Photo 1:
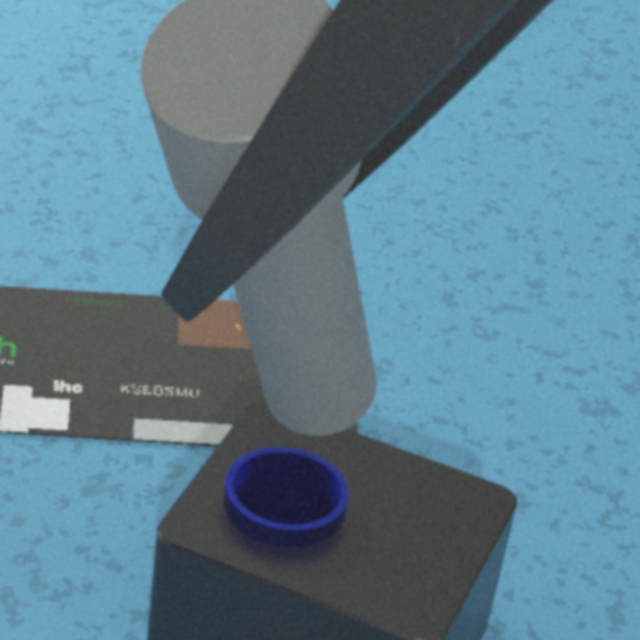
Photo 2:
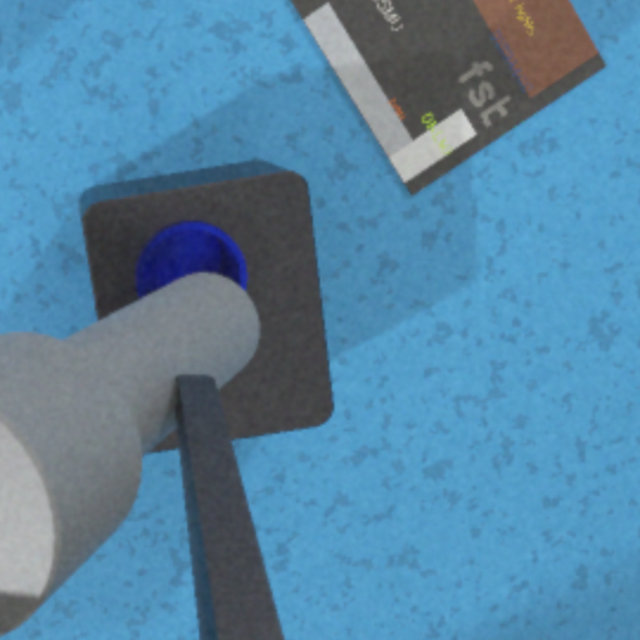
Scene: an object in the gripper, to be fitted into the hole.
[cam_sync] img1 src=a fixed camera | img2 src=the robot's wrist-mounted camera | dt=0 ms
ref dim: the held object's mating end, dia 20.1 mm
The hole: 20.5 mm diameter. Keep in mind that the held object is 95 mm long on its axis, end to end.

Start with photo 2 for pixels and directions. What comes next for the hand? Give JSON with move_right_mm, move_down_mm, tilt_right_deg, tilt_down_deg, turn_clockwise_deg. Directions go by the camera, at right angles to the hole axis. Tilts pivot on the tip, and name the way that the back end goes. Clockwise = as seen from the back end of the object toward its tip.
{"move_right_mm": 0.1, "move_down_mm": -4.0, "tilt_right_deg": 26, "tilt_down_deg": 0, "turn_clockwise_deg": 0}
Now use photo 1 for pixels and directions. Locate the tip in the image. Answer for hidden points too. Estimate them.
(321, 389)
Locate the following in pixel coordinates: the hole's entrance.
(286, 487)
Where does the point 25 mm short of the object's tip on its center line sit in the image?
(303, 316)
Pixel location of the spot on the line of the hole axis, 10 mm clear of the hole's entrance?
(292, 447)
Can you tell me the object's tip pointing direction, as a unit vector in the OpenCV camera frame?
[0.21, 0.50, 0.84]
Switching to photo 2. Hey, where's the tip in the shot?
(208, 325)
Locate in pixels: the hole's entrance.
(191, 278)
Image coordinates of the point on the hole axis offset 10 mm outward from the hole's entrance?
(198, 287)
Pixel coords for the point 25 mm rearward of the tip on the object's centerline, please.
(161, 357)
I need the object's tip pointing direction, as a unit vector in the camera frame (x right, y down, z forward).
[0.41, -0.19, 0.89]
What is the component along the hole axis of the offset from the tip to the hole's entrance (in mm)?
26.0
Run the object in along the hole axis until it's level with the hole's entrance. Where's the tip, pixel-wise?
(190, 297)
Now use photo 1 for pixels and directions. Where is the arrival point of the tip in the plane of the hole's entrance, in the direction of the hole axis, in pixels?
(304, 497)
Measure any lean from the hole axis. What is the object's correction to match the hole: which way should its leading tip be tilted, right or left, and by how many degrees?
Left, 11 degrees
